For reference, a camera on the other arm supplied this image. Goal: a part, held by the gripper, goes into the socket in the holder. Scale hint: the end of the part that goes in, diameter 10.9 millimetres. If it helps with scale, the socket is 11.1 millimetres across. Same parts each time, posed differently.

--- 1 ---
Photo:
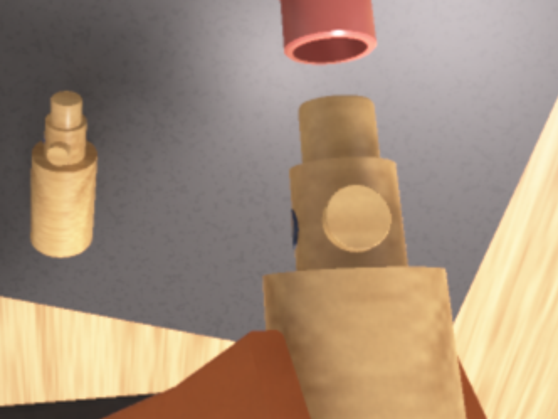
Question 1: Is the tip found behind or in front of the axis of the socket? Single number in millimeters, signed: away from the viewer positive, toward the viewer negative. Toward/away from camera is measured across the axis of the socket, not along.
0.0
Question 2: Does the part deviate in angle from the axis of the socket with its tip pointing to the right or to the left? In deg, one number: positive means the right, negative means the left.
0

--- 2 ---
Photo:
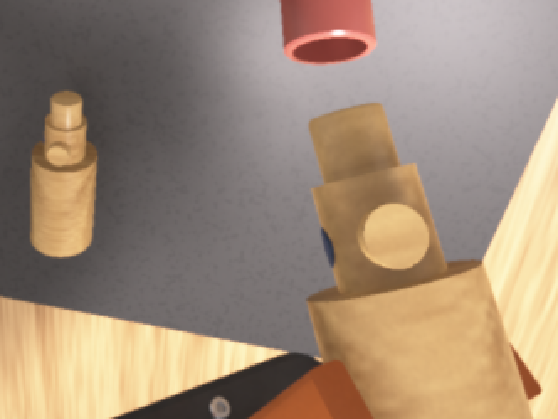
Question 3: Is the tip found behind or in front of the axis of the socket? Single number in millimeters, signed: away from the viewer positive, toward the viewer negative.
-1.0
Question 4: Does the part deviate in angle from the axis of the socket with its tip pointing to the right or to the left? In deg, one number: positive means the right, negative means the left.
-10

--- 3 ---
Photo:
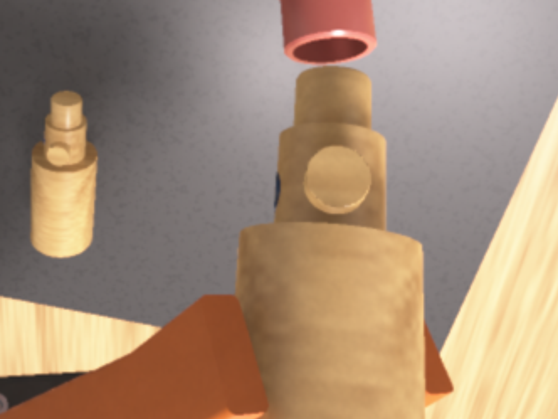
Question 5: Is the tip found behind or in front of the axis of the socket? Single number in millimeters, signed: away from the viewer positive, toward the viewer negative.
-0.1
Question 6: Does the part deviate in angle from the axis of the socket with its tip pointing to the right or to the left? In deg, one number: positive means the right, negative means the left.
7

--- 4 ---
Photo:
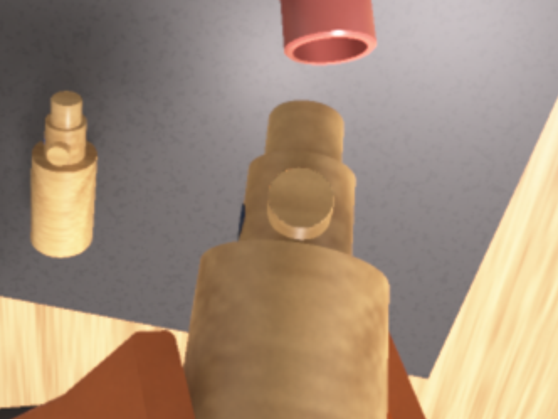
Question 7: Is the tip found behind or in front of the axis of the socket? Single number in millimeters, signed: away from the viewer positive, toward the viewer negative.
0.4
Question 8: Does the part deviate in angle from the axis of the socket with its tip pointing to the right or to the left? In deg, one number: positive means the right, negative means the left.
8
